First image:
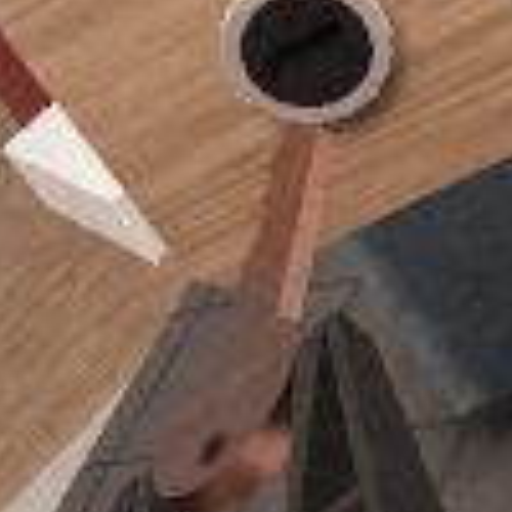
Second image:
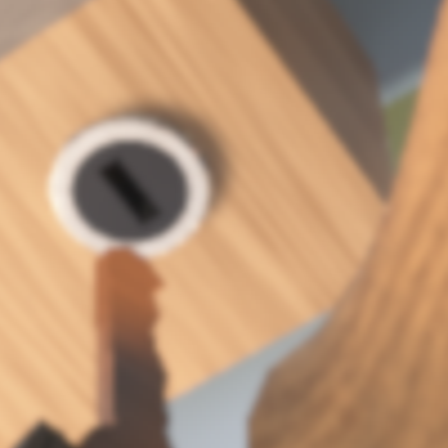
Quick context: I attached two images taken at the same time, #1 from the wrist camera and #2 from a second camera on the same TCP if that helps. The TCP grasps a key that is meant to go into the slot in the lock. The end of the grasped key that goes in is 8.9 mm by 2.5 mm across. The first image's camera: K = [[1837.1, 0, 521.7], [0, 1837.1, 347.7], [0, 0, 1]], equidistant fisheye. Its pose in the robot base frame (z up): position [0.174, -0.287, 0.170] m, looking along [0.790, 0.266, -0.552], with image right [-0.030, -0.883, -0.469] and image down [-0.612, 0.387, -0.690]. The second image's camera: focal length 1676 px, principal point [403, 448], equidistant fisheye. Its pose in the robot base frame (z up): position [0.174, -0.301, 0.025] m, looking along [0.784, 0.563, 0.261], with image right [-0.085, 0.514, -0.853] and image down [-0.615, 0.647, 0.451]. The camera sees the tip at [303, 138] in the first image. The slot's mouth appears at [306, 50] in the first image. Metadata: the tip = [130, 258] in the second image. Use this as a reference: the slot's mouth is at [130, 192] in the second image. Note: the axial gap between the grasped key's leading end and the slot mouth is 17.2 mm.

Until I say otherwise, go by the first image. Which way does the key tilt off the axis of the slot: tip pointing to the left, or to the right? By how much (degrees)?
right, 4 degrees
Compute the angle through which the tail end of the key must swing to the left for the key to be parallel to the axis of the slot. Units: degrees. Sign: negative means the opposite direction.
-4
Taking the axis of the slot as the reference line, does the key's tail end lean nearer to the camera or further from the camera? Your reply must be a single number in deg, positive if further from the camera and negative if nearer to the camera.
5
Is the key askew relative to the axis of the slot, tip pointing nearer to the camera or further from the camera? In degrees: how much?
nearer, 5 degrees
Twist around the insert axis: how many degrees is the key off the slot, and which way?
14°, counterclockwise
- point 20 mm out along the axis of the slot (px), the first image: [294, 142]
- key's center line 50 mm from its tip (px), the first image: [222, 484]
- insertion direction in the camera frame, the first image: [-0.04, -0.61, 0.79]
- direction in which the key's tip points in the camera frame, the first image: [0.04, -0.66, 0.75]
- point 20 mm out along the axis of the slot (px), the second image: [120, 277]
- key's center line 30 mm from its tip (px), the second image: [139, 431]
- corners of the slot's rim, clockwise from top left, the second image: [96, 170], [117, 156], [163, 213], [142, 226]
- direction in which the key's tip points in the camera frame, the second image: [-0.15, -0.66, 0.73]
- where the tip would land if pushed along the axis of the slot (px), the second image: [138, 186]
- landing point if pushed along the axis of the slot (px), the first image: [312, 59]
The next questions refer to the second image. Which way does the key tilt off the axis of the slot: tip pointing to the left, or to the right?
left
